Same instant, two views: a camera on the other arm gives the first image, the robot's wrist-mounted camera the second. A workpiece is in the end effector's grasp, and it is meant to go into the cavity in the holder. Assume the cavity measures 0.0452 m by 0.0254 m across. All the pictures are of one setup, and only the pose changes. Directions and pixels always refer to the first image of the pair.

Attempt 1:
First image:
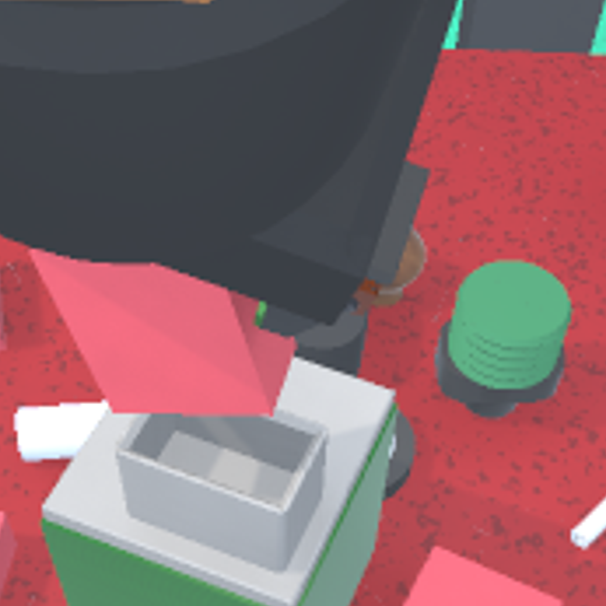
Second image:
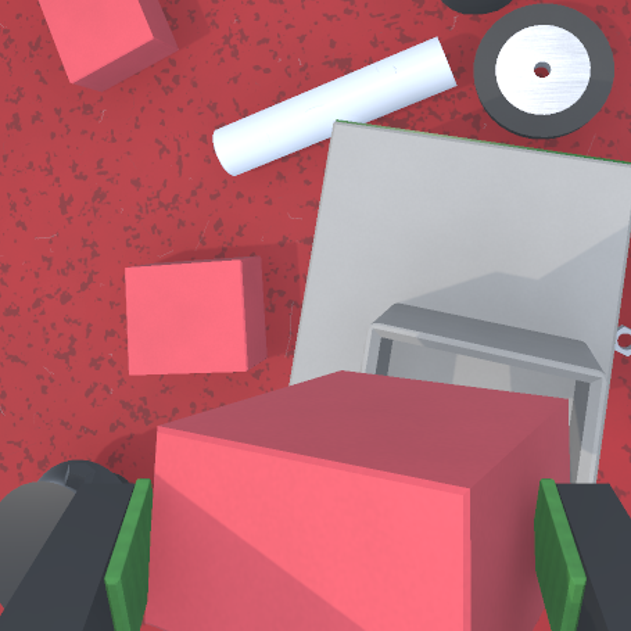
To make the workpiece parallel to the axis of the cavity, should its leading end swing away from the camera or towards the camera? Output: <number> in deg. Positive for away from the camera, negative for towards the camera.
8

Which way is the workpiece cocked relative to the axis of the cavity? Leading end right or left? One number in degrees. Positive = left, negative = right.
-14

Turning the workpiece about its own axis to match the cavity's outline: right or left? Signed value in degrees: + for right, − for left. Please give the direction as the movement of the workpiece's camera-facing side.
-9

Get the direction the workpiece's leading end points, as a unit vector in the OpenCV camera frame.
[0.23, 0.61, 0.76]

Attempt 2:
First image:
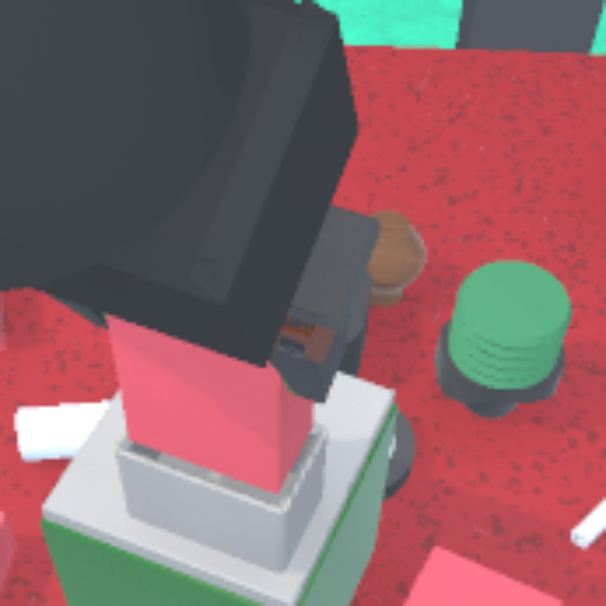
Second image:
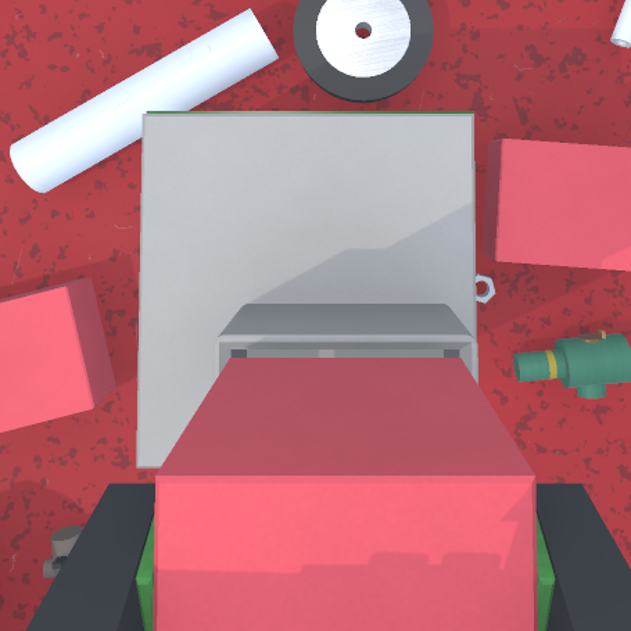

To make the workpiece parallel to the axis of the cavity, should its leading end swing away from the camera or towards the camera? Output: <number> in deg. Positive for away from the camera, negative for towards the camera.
0

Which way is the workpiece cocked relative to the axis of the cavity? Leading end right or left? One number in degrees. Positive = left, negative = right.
0

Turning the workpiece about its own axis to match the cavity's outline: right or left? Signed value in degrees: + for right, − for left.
0

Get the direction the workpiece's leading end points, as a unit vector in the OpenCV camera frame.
[-0.03, 0.52, 0.85]
